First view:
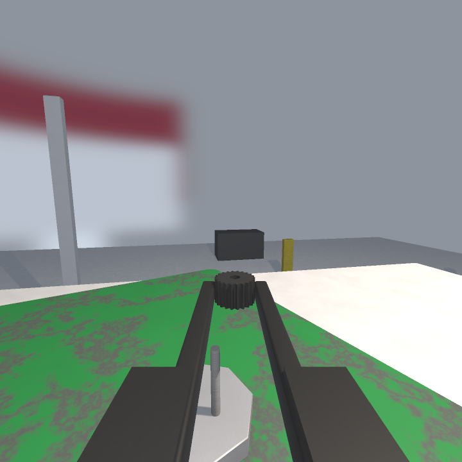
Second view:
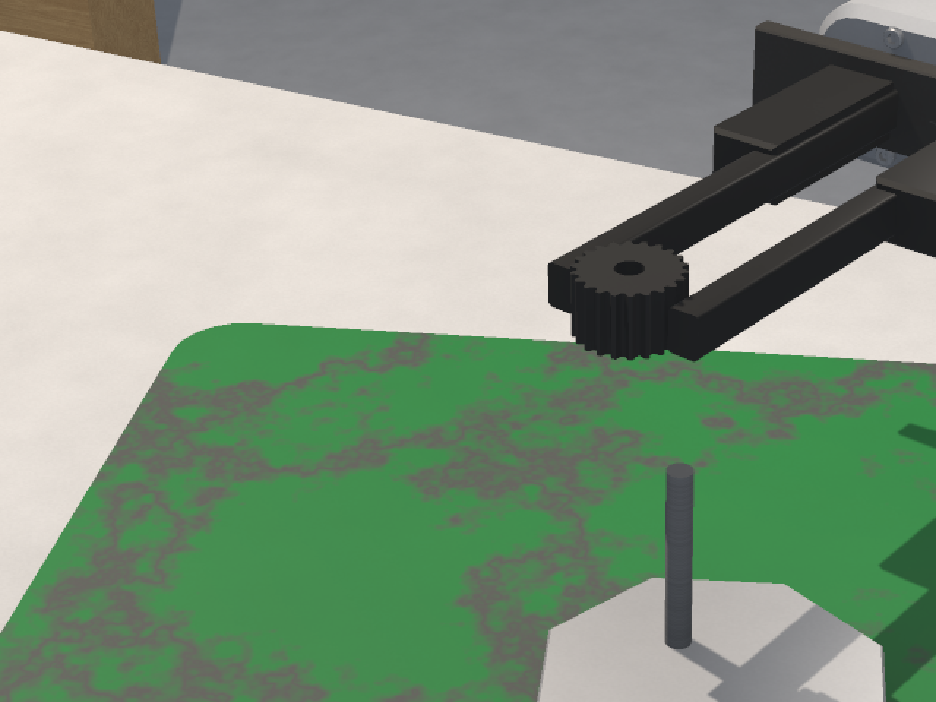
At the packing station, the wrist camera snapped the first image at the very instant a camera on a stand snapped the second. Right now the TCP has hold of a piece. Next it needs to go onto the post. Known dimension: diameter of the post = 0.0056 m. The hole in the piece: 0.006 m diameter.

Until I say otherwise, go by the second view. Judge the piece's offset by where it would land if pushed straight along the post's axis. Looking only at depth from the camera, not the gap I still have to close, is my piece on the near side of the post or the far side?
It's on the far side.
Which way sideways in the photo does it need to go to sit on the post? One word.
right
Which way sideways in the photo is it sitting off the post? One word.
left
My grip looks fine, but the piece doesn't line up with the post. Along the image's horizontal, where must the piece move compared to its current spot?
To the right of it.
